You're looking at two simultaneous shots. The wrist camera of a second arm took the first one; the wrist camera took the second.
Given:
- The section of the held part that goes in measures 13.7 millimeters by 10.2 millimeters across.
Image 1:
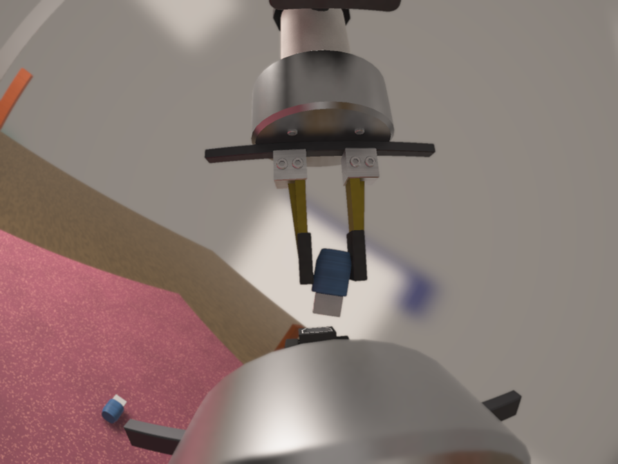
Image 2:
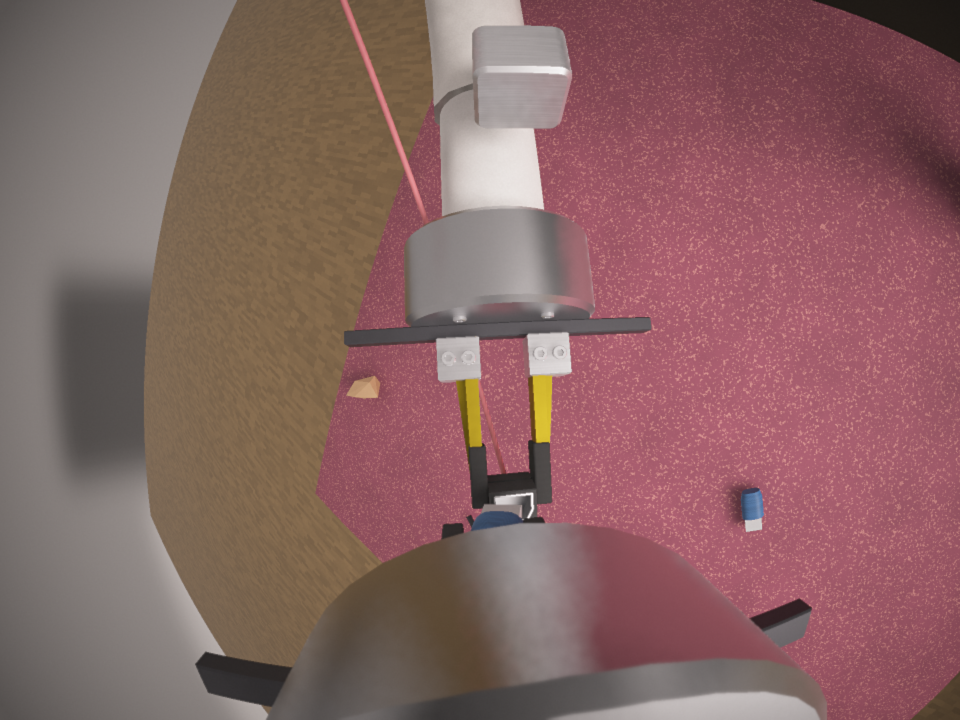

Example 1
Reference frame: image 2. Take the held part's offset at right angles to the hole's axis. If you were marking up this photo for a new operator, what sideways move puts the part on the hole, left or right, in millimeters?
Right, 4.7 mm
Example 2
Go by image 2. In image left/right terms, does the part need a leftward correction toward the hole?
No
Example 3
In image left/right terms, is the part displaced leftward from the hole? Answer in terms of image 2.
Yes
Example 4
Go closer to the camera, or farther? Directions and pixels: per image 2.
Farther.
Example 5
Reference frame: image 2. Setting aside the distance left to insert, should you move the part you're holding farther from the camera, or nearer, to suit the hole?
Farther
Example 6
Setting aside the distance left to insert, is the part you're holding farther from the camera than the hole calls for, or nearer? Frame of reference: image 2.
Nearer
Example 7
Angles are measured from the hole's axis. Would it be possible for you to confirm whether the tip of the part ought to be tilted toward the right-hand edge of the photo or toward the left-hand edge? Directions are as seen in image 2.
It ought to be tilted toward the left-hand edge.
